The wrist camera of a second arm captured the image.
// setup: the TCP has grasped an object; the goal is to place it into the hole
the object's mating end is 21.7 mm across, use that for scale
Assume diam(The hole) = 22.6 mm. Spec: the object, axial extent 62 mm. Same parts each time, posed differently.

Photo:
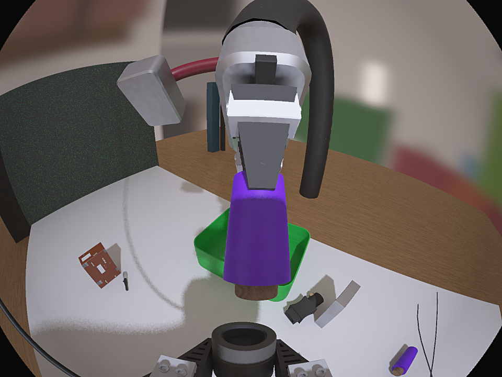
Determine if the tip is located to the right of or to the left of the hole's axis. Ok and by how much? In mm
right, 5.7 mm

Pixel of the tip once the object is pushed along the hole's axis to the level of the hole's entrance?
[254, 334]

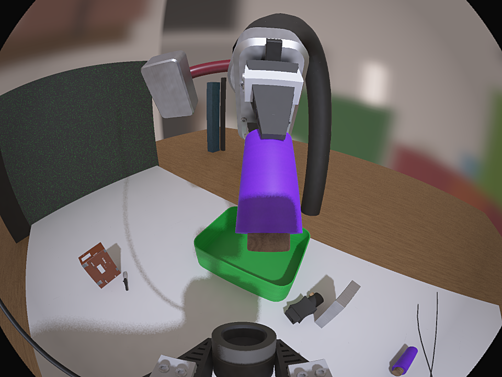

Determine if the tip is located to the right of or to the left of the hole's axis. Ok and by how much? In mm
right, 11.2 mm

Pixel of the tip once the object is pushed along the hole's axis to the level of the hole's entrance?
[265, 334]

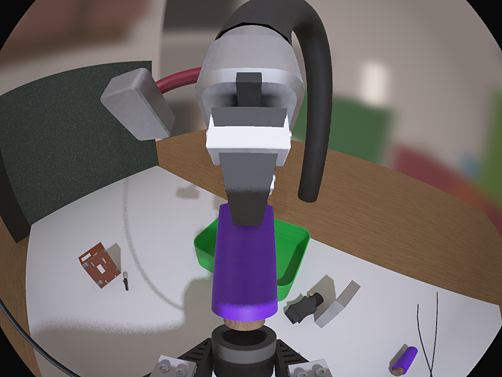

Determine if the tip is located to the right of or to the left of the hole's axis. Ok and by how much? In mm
0.0 mm

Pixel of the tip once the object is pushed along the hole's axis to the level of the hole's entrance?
[244, 334]

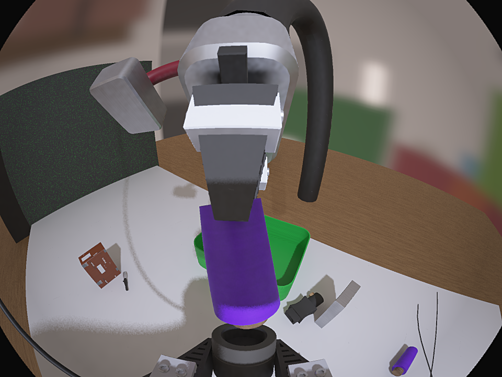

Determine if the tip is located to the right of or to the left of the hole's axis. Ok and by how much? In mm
right, 2.5 mm

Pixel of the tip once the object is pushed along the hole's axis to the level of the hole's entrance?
[248, 332]

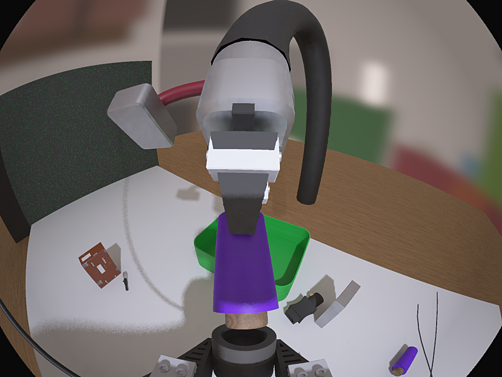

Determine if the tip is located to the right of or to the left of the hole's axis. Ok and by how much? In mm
right, 1.4 mm

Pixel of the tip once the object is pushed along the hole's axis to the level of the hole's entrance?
[246, 336]

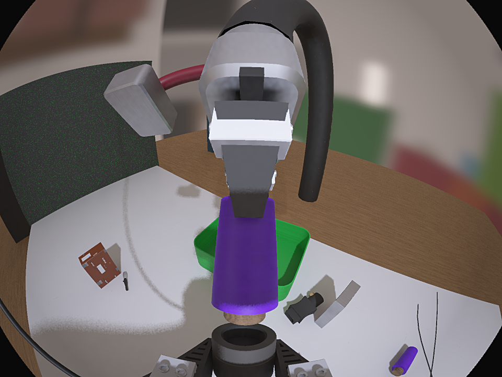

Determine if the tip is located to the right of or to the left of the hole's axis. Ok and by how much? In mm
0.0 mm

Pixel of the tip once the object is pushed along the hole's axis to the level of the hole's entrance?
[244, 334]

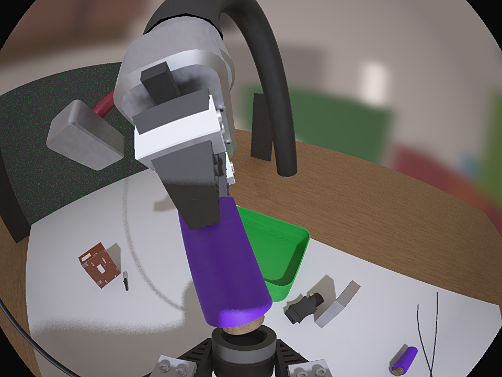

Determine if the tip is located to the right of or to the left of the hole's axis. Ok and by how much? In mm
left, 0.1 mm

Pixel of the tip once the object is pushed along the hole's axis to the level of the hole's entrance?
[243, 338]

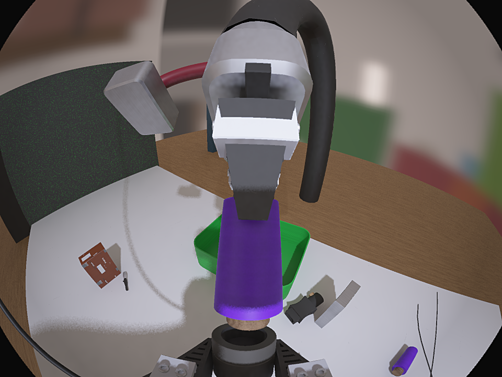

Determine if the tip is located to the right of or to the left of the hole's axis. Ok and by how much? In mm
right, 1.8 mm

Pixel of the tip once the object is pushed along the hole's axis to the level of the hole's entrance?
[247, 337]
